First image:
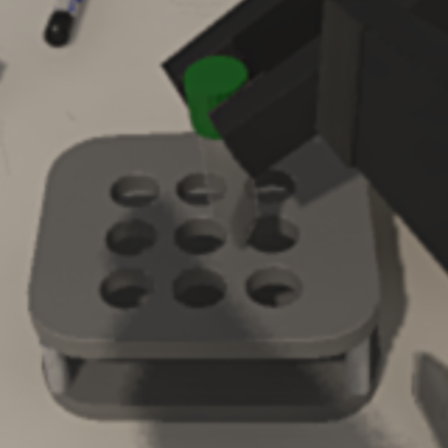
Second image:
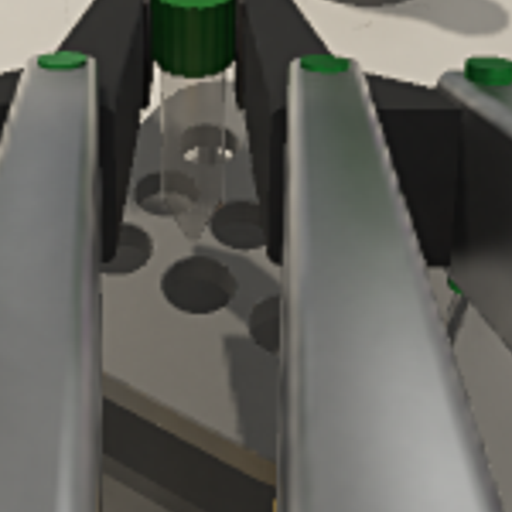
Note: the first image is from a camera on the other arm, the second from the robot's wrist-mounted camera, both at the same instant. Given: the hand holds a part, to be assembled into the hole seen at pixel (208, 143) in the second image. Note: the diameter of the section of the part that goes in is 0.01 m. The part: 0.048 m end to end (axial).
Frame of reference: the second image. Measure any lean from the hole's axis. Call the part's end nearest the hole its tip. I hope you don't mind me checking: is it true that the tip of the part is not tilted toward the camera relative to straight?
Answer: No
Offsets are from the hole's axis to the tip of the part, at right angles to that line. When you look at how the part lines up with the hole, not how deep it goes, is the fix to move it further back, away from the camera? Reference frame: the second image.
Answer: Yes
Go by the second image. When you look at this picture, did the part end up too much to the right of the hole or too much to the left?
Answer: left
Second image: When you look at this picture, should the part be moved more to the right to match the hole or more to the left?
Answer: right
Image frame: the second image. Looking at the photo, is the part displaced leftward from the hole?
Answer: Yes
